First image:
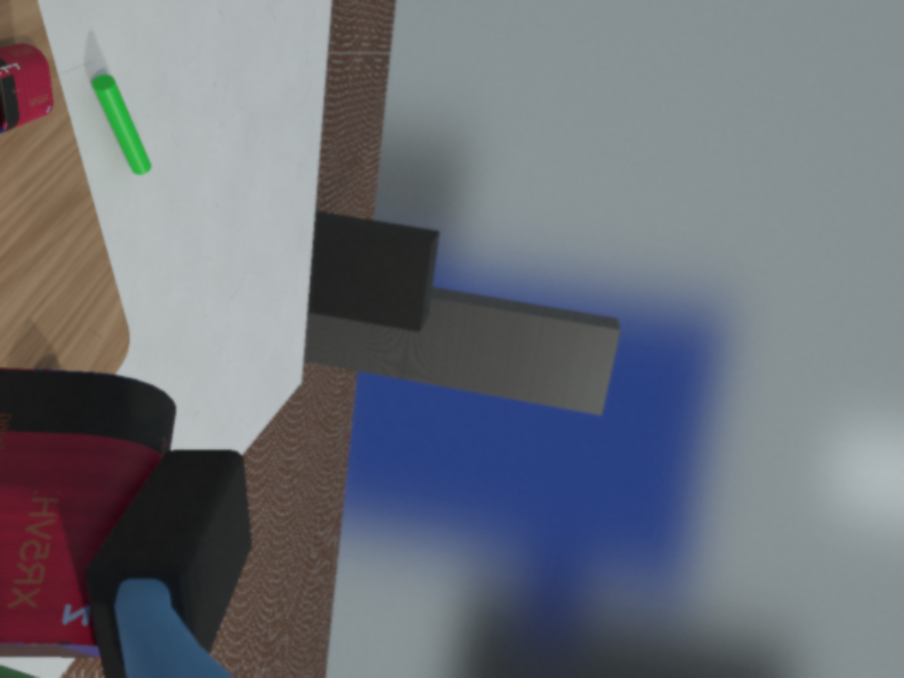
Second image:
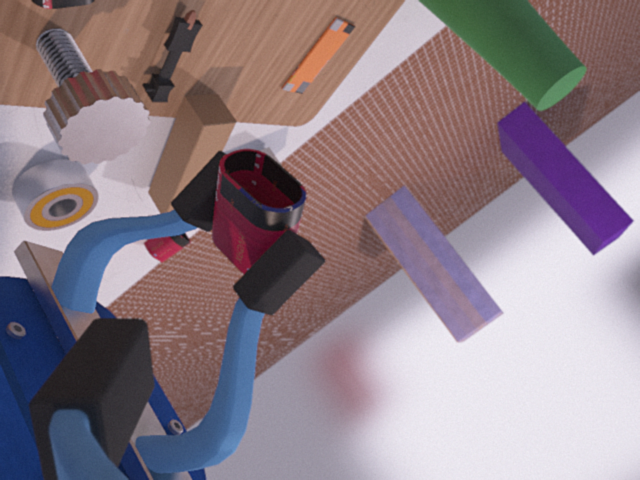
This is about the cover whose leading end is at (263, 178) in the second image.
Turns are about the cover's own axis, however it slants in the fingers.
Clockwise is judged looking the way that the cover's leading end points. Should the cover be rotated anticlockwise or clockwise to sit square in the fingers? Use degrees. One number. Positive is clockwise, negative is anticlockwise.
-7
